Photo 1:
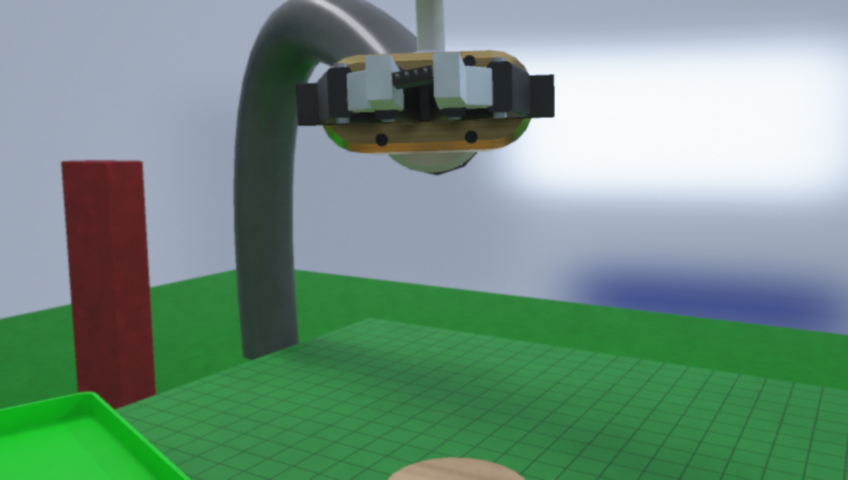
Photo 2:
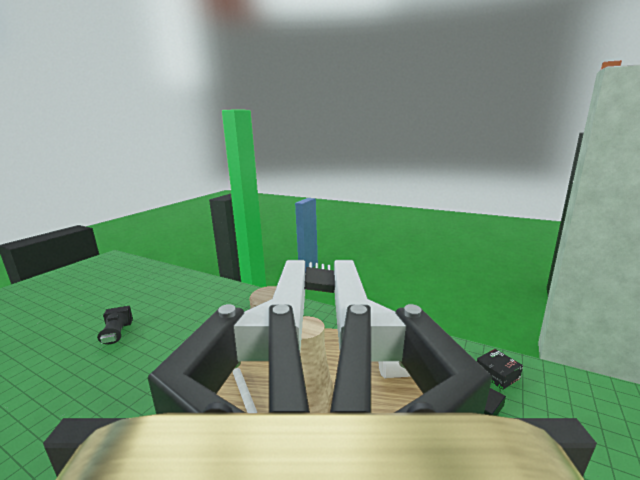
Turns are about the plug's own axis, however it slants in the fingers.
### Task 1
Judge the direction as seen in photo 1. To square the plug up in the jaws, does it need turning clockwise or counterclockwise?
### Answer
Clockwise
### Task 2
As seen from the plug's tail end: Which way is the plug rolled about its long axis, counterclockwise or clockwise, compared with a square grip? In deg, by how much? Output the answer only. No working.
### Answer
9 deg clockwise
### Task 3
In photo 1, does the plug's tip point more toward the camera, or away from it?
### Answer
Toward
